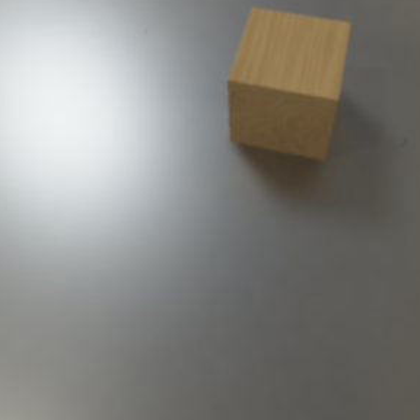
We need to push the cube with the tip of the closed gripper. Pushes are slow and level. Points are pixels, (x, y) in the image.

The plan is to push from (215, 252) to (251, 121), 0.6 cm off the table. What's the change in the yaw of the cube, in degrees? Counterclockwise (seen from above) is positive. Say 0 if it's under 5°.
-11

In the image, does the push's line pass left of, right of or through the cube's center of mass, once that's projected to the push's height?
Left of it

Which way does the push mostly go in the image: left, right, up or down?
up
